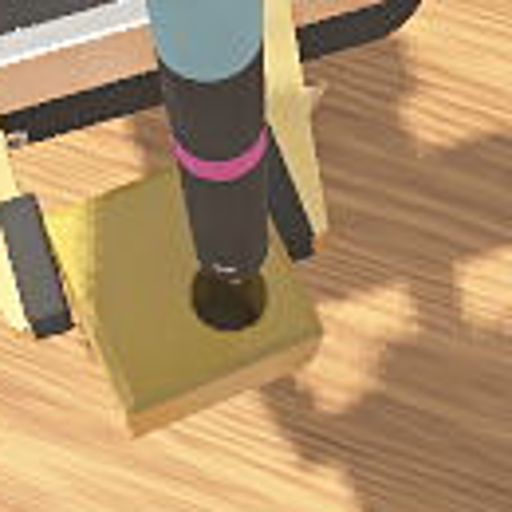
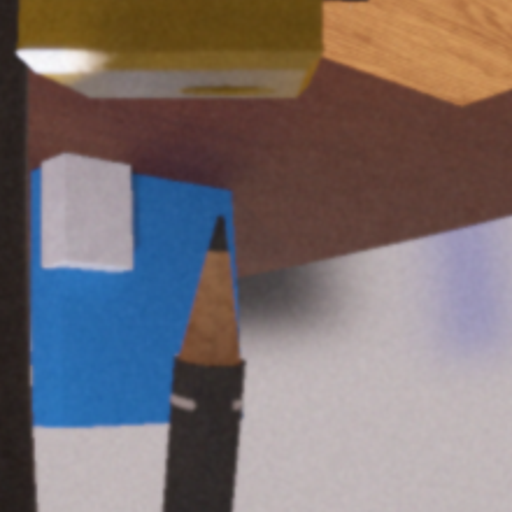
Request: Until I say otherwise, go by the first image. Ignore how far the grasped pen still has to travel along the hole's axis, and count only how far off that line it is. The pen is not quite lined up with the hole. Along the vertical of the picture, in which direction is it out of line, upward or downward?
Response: Downward
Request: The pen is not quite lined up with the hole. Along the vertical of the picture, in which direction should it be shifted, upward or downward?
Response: Upward
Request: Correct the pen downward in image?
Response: No
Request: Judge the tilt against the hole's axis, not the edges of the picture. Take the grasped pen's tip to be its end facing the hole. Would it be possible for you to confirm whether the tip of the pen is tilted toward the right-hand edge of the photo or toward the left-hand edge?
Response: It is tilted toward the right-hand edge.
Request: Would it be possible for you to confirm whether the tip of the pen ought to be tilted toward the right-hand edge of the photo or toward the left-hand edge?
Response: It ought to be tilted toward the left-hand edge.
